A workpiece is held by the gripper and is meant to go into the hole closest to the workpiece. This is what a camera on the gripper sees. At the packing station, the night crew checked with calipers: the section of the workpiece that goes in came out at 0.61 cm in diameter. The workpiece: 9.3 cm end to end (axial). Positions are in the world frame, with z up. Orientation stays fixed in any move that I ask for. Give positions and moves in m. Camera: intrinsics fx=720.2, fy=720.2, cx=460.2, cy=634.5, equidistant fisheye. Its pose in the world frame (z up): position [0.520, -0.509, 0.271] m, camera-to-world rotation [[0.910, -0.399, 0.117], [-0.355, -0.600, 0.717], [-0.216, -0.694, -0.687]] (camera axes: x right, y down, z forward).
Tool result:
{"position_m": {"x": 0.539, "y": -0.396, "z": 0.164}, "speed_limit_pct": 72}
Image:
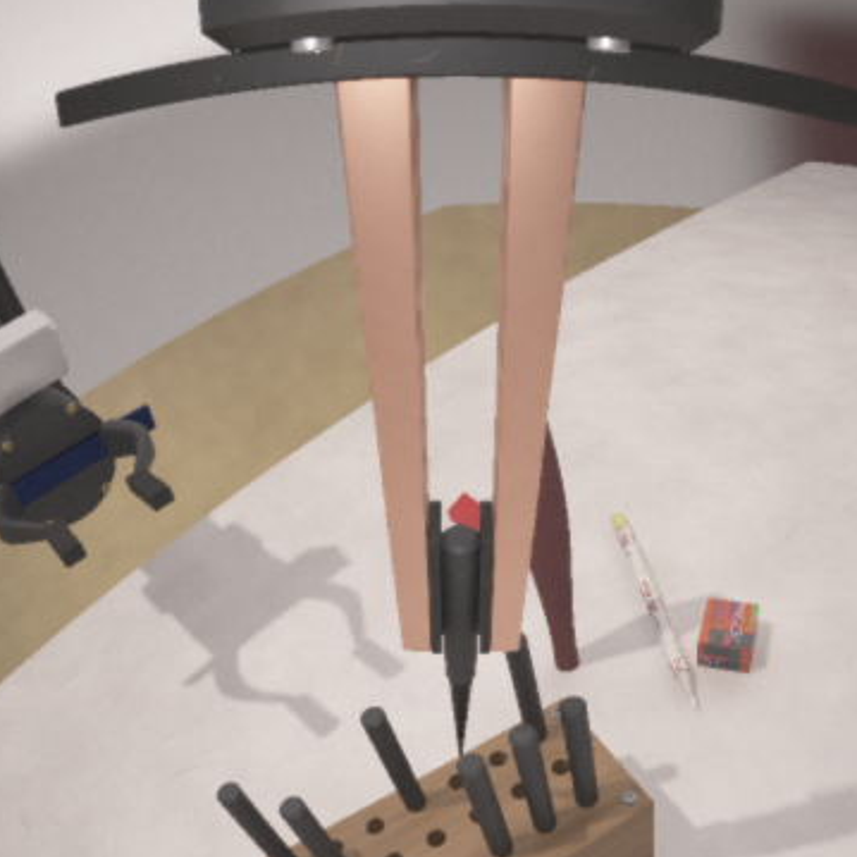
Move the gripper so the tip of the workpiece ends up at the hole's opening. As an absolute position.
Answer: {"x": 0.537, "y": -0.400, "z": 0.136}
